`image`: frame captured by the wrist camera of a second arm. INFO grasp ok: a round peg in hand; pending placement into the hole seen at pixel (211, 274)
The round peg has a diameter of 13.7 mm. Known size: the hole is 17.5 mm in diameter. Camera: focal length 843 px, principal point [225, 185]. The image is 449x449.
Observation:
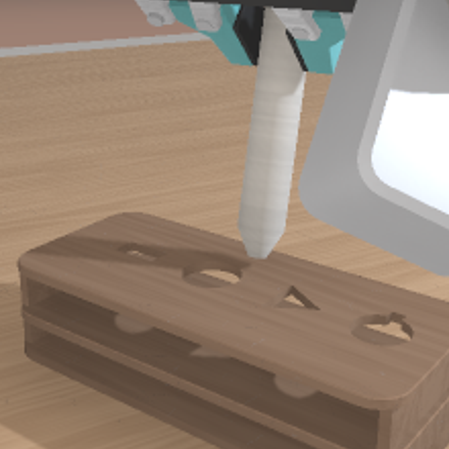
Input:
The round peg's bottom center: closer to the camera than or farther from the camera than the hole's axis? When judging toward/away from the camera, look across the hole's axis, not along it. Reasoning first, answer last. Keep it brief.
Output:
Bottom at [257, 256], hole at [211, 274]
Gap along the axis ≈ 3.2 mm
Pushed straight in, it lands at [257, 266]
Its miss has a component of 8.6 px farther from the camera
Scale that way ≈ 1.49 px/mm
Offset = 8.6 / 1.49 = 5.8 mm
Answer: Farther
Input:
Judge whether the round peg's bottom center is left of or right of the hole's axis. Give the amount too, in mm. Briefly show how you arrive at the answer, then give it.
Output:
Bottom at [257, 256], hole at [211, 274]
Gap along the axis ≈ 3.2 mm
Pushed straight in, it lands at [257, 266]
Its miss has a component of 45.5 px right
Scale that way ≈ 3.48 px/mm
Offset = 45.5 / 3.48 = 13.1 mm
Answer: Right, 13.1 mm
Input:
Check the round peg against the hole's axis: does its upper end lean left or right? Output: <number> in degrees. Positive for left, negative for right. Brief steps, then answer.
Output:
Bottom at [257, 256]
50 mm back along its center line: [279, 83]
If it were straight, that would be at [260, 86]
The difference has a component of 20.6 px right
At about 3.63 px/mm, that's 20.6 / 3.63 = 5.7 mm
Its upper end leans asin(5.7 / 50) = 7° that way, so its bottom points left
Answer: -7
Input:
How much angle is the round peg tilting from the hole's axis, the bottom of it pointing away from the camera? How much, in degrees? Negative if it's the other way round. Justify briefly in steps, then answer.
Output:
If it were straight, the round peg would be seen about 66° from end-on
It's seen about 78° from end-on
Its upper end leans 78 - 66 = 12° farther from the camera, so its bottom points closer to the camera
Answer: -12
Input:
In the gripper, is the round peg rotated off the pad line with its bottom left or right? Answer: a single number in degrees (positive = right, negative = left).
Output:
0
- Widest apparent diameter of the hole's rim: 61 px
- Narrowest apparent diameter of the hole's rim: 27 px
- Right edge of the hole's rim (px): [242, 274]
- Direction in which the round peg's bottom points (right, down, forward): [-0.12, 0.98, 0.13]
